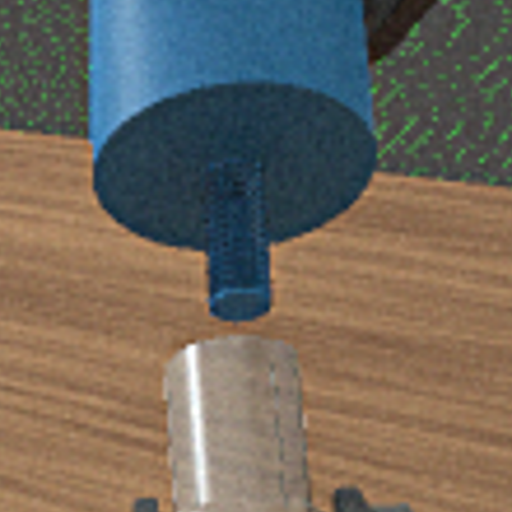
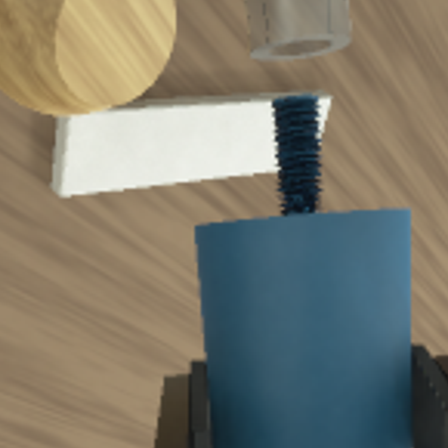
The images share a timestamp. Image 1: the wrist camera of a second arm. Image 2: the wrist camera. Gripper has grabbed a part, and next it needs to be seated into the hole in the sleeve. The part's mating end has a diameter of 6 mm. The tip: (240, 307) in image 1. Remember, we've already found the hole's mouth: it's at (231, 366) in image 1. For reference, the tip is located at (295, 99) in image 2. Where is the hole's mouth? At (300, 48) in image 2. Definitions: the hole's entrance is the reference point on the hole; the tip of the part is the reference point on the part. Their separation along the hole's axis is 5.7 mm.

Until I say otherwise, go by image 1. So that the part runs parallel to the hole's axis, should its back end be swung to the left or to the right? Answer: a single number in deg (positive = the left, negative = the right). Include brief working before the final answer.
Tip at (240, 307)
20 mm back along its center line: (230, 116)
If it were straight, that would be at (224, 113)
The difference has a component of 5.5 px to the right
At about 10.71 px/mm, that's 5.5 / 10.71 = 0.5 mm
Its back end leans asin(0.5 / 20) = 1° that way, so its tip points to the left
=> +1

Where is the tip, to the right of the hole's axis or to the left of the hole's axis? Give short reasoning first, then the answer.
Tip at (240, 307), hole at (231, 366)
Gap along the axis ≈ 5.7 mm
Pushed straight in, it lands at (245, 365)
Its miss has a component of 14.0 px to the right
Scale that way ≈ 11.23 px/mm
Offset = 14.0 / 11.23 = 1.2 mm
=> right
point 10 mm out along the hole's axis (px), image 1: (223, 265)
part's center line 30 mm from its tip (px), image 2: (307, 350)
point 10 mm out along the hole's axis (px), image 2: (307, 136)
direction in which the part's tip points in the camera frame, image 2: [-0.07, -0.97, -0.23]
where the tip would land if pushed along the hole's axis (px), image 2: (291, 48)
